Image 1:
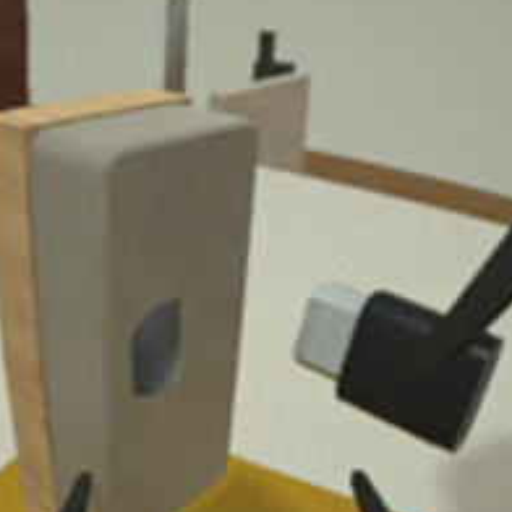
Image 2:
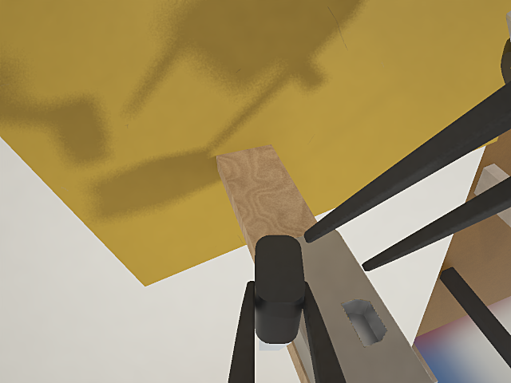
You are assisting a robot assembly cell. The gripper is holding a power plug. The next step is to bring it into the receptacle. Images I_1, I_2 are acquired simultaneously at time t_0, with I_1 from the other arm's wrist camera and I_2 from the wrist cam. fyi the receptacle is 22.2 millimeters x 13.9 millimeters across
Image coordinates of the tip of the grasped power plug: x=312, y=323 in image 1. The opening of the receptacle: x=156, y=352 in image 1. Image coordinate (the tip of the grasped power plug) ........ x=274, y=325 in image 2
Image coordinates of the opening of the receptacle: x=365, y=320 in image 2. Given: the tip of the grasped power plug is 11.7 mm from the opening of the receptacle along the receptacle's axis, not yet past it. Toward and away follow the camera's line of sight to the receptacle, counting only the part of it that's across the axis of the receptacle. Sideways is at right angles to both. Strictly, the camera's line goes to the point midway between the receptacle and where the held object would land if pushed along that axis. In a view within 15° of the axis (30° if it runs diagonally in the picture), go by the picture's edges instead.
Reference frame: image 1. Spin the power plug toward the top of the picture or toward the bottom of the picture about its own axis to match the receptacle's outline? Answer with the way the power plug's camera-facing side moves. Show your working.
Across its tip, its midline runs from x=299, y=363 to x=325, y=282
Matched to the receptacle, that would run from x=306, y=359 to x=318, y=284
So it's rolled about 18° toward the top of the picture
So: down
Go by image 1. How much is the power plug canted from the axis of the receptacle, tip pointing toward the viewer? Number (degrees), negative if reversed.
0
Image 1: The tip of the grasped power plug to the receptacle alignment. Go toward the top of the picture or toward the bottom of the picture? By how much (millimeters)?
down, 21.3 mm
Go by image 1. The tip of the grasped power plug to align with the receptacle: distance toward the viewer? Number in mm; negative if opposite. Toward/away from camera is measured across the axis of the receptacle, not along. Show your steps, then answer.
Image 1: tip at x=312, y=323, receptacle at x=156, y=352
Image 2: tip at x=274, y=325, receptacle at x=365, y=320
Let g be the gap along the axis, d the offset away from image 1's camera, and s the offset downward in image 1
s ≈ -21.3 mm
In image 1 it looks 31.1 mm out along the axis: 0.82 g + 0.58 d + 0.06 s = 31.1
In image 2 it looks -32.5 mm across the axis (right is positive): -0.96 d - 0.26 s = -32.5
Solving: g = 11.5 mm, d = 39.6 mm
So: 39.6
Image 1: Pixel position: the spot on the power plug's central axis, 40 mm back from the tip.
x=456, y=386
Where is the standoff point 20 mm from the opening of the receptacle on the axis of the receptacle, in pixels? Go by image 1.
x=231, y=392
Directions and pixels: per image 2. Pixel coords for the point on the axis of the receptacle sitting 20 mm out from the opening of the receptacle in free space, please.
x=374, y=298
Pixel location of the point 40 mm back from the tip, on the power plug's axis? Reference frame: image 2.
x=278, y=275
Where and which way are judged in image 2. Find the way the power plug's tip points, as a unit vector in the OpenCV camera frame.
[0.00, 0.71, 0.70]
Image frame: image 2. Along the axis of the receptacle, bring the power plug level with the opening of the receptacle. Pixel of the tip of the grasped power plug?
x=273, y=337
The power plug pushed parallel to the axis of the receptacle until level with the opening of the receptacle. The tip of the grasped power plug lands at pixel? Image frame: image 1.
x=275, y=307
